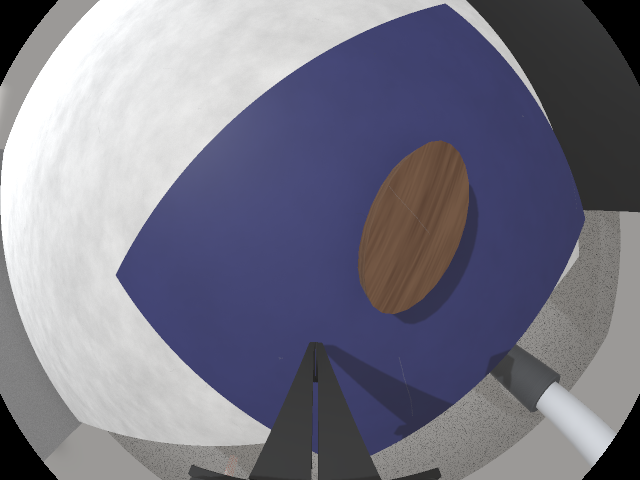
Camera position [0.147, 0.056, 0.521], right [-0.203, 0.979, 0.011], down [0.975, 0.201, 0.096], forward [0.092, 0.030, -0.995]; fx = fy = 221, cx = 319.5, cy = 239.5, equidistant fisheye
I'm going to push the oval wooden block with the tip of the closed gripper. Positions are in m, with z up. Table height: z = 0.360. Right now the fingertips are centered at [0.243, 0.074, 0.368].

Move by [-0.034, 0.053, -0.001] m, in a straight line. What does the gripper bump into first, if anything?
Nothing

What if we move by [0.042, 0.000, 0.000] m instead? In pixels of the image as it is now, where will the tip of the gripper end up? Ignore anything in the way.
[306, 381]

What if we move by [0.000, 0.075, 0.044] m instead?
[420, 384]

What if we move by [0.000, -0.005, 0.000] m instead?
[309, 342]

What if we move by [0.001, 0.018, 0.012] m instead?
[339, 356]
